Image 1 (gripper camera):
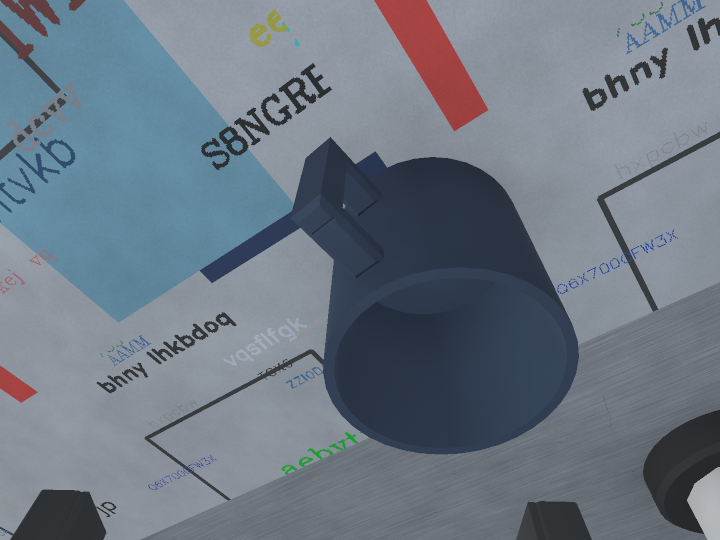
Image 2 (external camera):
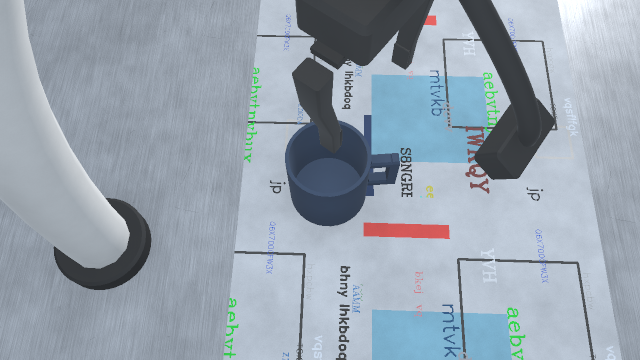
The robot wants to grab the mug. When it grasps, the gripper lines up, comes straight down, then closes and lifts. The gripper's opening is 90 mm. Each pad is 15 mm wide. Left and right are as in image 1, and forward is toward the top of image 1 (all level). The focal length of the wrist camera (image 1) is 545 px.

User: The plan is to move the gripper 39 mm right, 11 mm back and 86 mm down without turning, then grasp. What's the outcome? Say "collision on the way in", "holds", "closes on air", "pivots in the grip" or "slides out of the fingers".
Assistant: holds
